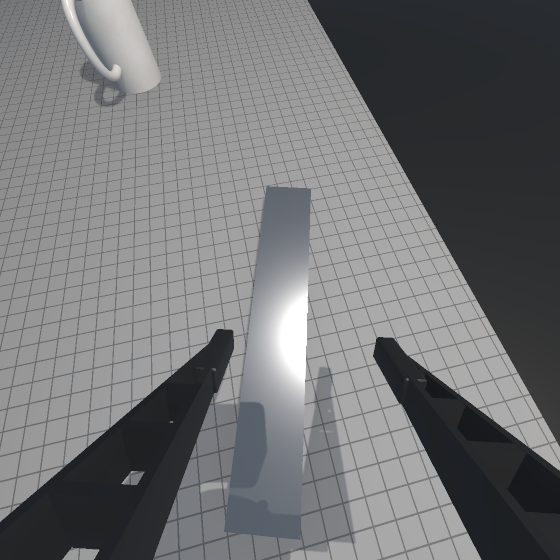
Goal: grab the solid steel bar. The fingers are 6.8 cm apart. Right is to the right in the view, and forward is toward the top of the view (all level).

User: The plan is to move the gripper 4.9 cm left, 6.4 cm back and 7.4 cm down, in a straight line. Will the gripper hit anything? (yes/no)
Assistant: yes

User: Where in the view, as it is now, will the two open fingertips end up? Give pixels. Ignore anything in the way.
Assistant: [177, 447] and [276, 454]

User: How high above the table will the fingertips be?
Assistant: 0.3 cm

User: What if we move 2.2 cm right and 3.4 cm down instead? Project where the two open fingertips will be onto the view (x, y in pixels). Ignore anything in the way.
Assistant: [280, 346] and [389, 352]

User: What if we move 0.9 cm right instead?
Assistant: [252, 339] and [392, 346]
